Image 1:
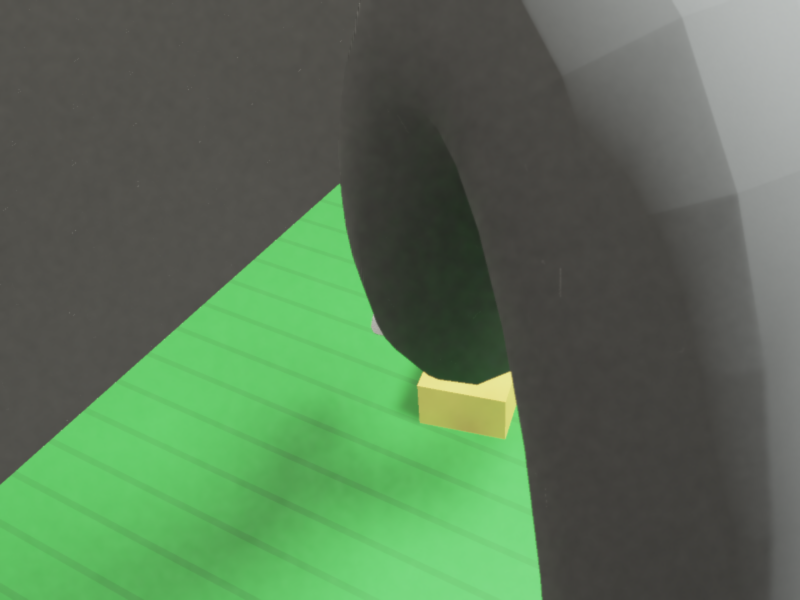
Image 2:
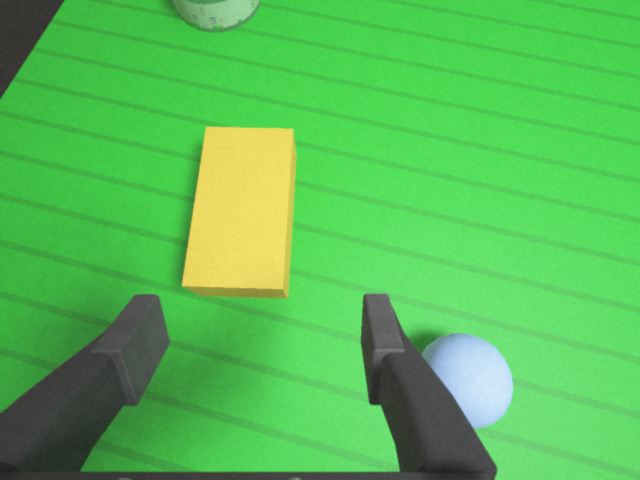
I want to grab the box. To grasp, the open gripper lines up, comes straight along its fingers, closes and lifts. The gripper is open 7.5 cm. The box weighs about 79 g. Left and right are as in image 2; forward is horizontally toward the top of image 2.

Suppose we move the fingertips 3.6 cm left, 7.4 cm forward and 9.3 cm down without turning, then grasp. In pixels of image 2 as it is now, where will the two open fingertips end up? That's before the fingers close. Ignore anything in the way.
(182, 225) and (291, 224)

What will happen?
It's held firmly, and lifts cleanly.
